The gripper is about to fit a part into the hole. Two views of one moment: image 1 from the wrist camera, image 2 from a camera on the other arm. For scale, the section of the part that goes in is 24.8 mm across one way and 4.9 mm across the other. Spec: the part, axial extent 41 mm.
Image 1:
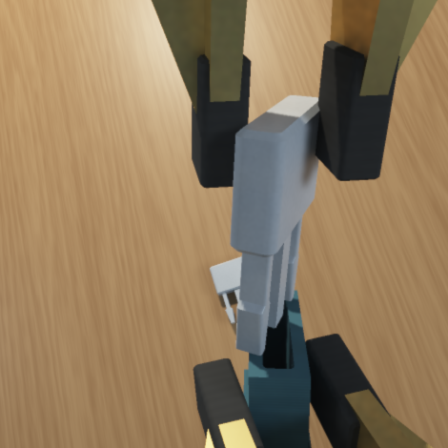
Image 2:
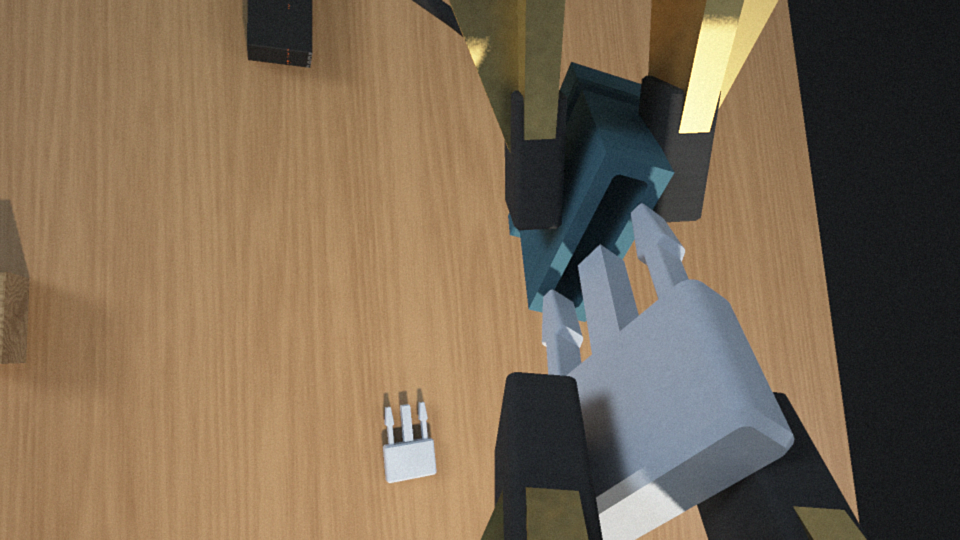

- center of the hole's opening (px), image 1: (275, 328)
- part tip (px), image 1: (266, 320)
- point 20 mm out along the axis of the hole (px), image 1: (276, 233)
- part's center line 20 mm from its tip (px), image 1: (275, 227)
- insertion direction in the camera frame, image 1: [0.07, 0.92, 0.38]
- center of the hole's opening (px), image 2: (594, 247)
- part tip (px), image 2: (600, 261)
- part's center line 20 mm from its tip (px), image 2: (620, 352)
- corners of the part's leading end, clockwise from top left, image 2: (541, 298), (641, 202), (665, 220), (564, 312)
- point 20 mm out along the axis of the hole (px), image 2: (621, 343)
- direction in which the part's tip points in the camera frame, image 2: [0.05, -0.59, 0.81]
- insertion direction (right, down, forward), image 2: [-0.01, -0.63, 0.77]
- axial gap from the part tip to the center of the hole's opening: 0.6 mm
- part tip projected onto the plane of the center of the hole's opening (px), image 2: (599, 258)
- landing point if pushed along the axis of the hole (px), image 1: (266, 322)
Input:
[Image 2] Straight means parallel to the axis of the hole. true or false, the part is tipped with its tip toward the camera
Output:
false
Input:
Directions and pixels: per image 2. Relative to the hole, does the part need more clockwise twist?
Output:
No.
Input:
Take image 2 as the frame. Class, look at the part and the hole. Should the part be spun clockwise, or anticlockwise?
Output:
anticlockwise
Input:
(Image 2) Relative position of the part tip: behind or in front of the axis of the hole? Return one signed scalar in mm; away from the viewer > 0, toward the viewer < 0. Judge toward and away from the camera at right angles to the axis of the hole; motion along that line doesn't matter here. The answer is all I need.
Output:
2.5
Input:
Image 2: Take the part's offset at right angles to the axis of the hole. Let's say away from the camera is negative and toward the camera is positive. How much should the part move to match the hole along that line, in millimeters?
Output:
+2.5 mm
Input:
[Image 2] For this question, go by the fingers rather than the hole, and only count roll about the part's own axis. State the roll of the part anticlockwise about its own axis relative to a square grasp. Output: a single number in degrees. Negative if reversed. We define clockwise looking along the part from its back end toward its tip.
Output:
-31.0
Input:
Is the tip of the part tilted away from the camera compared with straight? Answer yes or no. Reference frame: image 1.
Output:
yes
